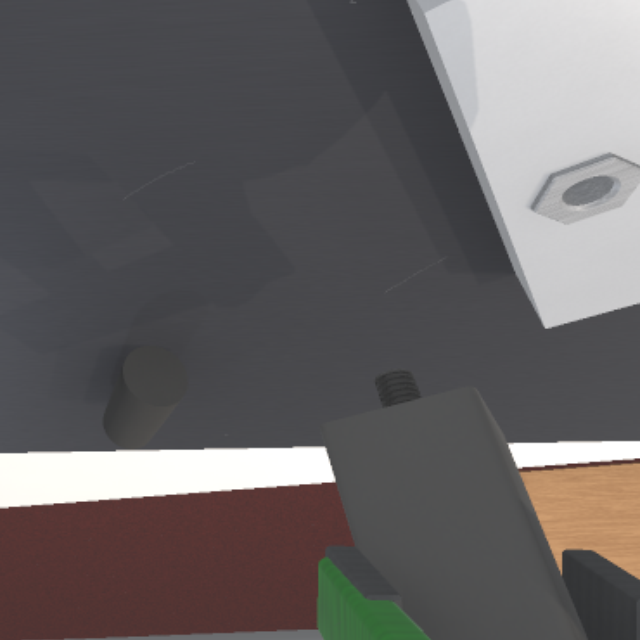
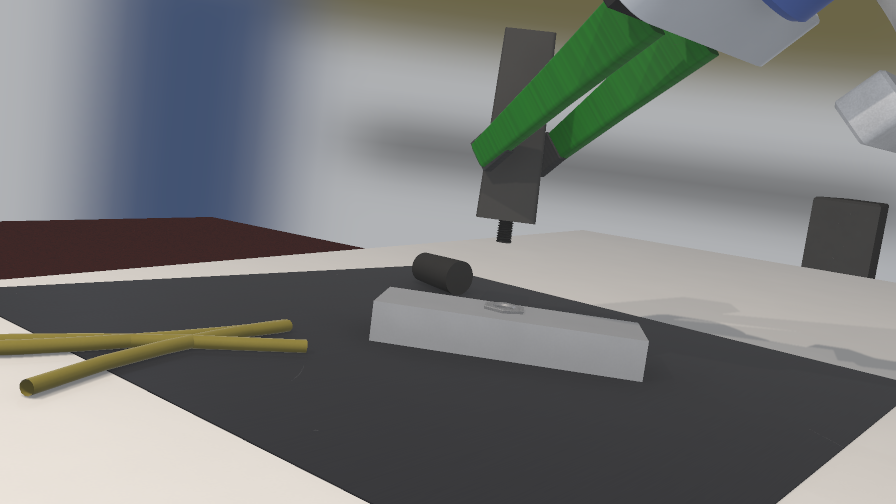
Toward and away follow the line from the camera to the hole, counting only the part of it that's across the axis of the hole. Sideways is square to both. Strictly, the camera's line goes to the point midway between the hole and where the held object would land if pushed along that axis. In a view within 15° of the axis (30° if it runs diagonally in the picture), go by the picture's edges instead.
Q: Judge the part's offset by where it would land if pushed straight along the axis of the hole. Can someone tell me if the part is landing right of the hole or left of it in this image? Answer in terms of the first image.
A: It's landing left of it.
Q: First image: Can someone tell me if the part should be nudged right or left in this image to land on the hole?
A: It should be nudged right.
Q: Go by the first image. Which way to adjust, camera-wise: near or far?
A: Near.
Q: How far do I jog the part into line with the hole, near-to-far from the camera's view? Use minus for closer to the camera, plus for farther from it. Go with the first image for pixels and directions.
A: -5 mm
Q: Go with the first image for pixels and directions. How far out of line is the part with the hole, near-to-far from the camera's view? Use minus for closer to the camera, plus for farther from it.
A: +5 mm
